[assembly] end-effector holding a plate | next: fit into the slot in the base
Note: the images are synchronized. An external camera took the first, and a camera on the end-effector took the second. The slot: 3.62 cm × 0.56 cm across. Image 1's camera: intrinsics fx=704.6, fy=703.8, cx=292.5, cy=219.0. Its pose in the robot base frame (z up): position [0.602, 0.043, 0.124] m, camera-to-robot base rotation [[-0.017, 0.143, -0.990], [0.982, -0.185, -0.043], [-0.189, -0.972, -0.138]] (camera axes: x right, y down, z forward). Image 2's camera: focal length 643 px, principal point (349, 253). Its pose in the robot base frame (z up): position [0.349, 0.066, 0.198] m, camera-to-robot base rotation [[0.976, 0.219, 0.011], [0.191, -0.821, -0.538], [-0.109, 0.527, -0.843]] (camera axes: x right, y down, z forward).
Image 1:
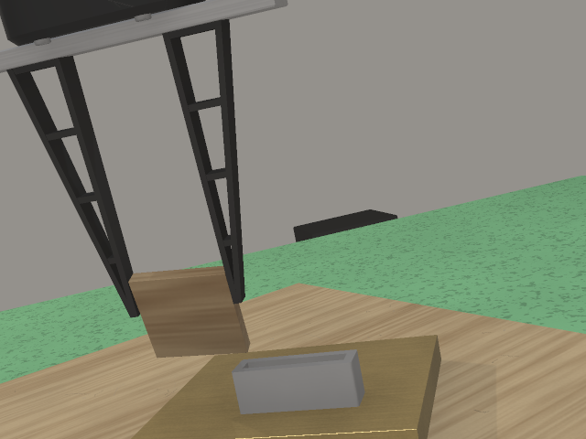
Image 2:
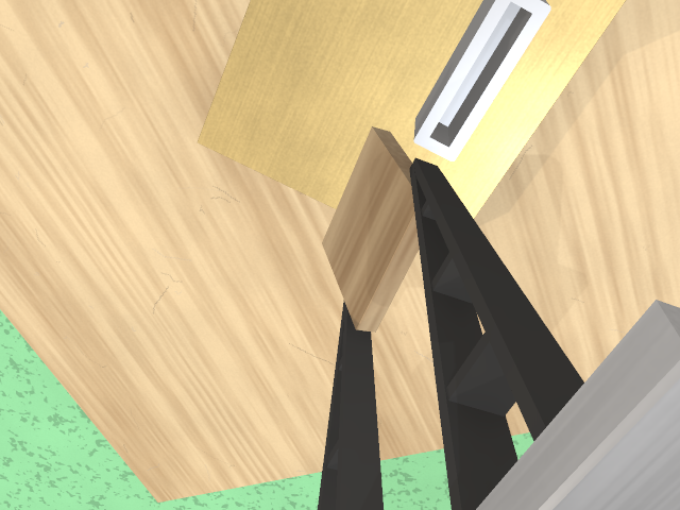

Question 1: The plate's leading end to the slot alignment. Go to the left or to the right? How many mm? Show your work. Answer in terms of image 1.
Leading end at (203, 350), slot at (294, 361)
Gap along the axis ≈ 2.1 mm
Pushed straight in, it lands at (204, 356)
Its miss has a component of 86.4 px to the left
Scale that way ≈ 2.8 px/mm
Offset = 86.4 / 2.8 = 30.9 mm
=> 30.9 mm right
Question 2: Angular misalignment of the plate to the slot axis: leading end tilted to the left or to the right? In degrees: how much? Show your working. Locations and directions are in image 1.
Leading end at (203, 350)
30 mm back along its center line: (182, 286)
If it were straight, that would be at (186, 274)
The difference has a component of 5.1 px to the left
At about 2.8 px/mm, that's 5.1 / 2.8 = 1.8 mm
Its back end leans asin(1.8 / 30) = 3° that way, so its leading end points to the right
=> 3° right
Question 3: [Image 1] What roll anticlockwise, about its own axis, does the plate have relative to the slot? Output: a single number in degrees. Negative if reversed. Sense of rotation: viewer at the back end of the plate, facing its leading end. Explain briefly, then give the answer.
Across its leading end, its midline runs from (158, 353) to (249, 348)
Matched to the slot, that would run from (160, 351) to (248, 350)
So it's rolled about 4° anticlockwise
=> 4
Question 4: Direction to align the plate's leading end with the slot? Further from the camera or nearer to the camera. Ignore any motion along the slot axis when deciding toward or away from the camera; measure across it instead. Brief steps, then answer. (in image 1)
Image 1: leading end at (203, 350), slot at (294, 361)
Image 2: leading end at (354, 189), slot at (478, 79)
Let g be the gap along the axis, d the offset away from image 1's camera, and s the offset to the right in image 1
s ≈ -30.8 mm
In image 1 it looks 10.4 mm out along the axis: 0.95 g + 0.33 d + 0.02 s = 10.4
In image 2 it looks -36.4 mm across the axis (right is positive): -0.94 d + 0.33 s = -36.4
Solving: g = 1.9 mm, d = 27.9 mm
=> Nearer
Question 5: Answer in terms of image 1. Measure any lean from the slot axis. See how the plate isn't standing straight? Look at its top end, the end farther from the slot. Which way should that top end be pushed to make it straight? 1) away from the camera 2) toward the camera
1
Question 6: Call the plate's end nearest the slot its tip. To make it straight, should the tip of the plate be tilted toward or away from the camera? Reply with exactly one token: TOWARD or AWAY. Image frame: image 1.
TOWARD
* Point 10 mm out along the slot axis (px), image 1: (288, 333)
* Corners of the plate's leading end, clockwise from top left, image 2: (371, 126), (389, 131), (338, 246), (321, 242)
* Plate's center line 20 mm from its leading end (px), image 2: (376, 231)
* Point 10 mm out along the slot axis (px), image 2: (480, 92)
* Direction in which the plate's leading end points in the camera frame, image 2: [-0.26, -0.58, 0.78]
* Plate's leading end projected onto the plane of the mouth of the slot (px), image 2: (355, 185)
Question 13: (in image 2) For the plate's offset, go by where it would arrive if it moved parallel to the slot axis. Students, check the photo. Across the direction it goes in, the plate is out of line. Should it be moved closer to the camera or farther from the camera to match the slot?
Closer
